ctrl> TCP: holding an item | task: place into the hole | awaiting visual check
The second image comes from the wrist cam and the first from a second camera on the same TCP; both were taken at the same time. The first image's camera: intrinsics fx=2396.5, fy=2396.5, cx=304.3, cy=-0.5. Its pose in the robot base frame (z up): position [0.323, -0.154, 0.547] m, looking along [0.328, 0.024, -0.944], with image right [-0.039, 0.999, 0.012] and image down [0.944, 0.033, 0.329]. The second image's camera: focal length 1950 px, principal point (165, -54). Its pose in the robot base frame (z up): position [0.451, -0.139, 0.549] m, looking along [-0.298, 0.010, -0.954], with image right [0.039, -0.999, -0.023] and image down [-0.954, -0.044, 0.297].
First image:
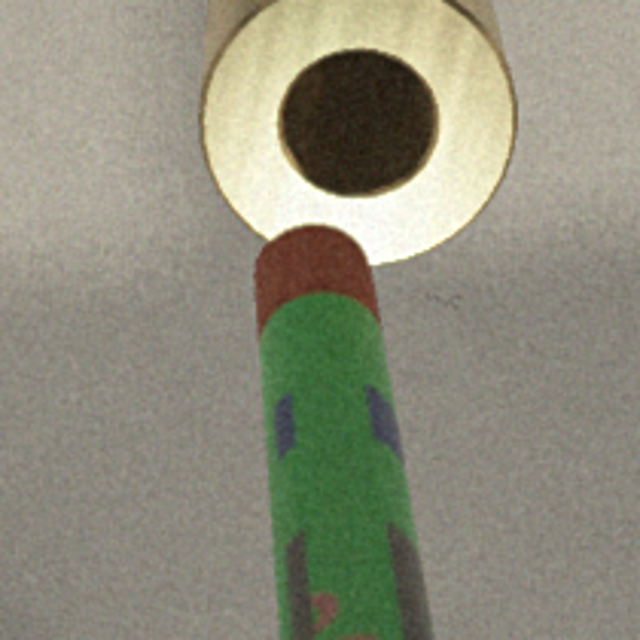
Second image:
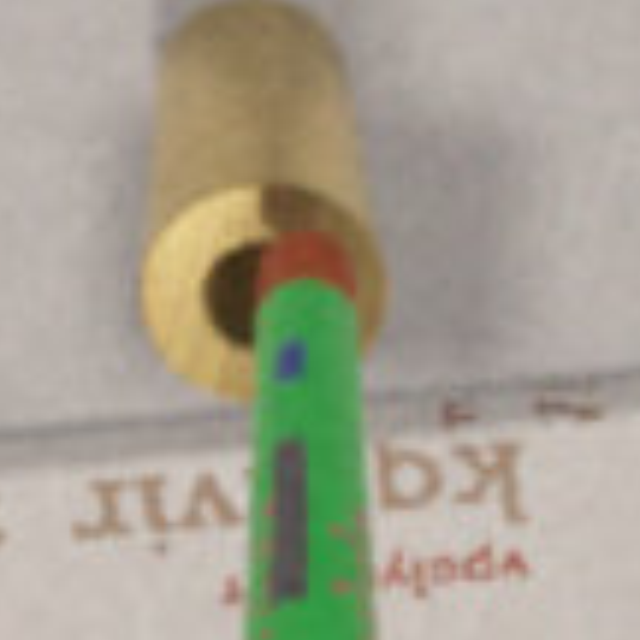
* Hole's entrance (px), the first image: (358, 124)
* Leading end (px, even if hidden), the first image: (311, 267)
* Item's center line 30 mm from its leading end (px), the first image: (347, 560)
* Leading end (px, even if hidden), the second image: (306, 268)
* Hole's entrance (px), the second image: (263, 297)
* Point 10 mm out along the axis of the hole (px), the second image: (266, 360)
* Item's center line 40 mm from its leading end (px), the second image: (310, 572)
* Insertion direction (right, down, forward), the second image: [0.02, -0.30, 0.95]
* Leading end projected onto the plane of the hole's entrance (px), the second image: (302, 226)
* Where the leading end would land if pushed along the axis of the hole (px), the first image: (310, 216)
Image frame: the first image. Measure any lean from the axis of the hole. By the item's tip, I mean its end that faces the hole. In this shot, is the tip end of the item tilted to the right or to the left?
It's tilted to the left.
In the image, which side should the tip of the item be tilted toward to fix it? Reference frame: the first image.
Right
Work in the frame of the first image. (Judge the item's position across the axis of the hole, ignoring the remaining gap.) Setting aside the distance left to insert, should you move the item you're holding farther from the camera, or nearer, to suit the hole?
Nearer
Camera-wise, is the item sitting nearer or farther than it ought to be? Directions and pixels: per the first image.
farther
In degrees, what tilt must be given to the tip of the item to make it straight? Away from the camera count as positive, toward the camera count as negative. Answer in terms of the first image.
+2°
